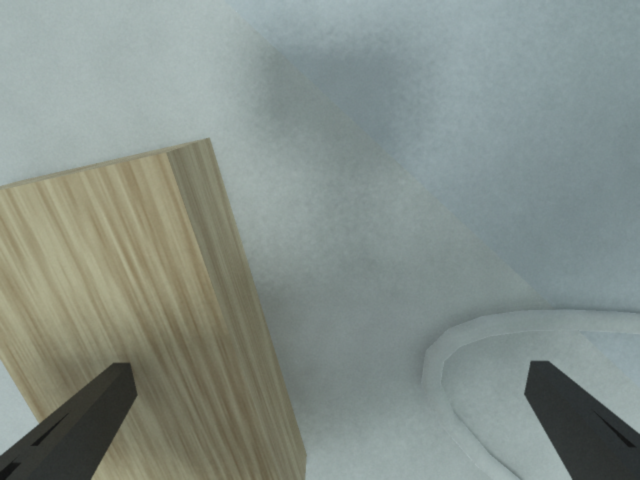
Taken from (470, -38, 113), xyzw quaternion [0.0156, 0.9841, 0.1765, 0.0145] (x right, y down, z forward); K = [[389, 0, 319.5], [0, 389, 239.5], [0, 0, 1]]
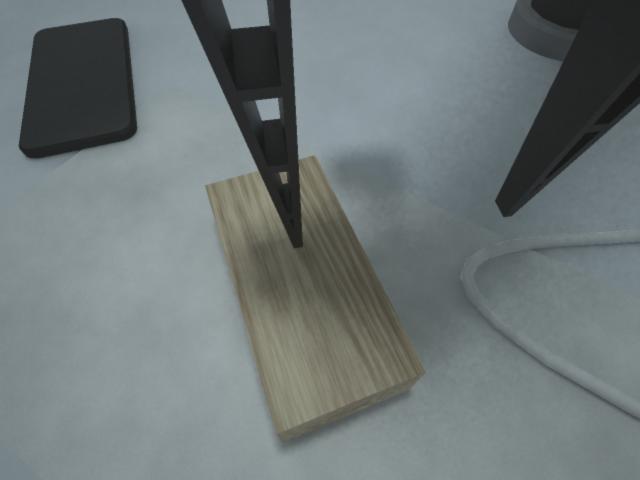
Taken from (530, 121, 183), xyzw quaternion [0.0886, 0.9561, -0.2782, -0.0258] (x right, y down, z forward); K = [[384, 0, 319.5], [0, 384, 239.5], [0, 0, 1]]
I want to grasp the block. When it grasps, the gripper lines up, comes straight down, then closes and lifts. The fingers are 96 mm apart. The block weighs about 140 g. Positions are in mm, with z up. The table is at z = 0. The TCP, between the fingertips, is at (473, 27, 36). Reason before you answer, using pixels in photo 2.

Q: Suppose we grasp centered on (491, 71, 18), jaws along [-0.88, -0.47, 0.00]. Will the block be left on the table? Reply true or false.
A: Open fingertips: (297, 404) and (455, 272)
Their height above the table: 18 mm
Way in: a finger hits the block at (278, 394).
Answer: true
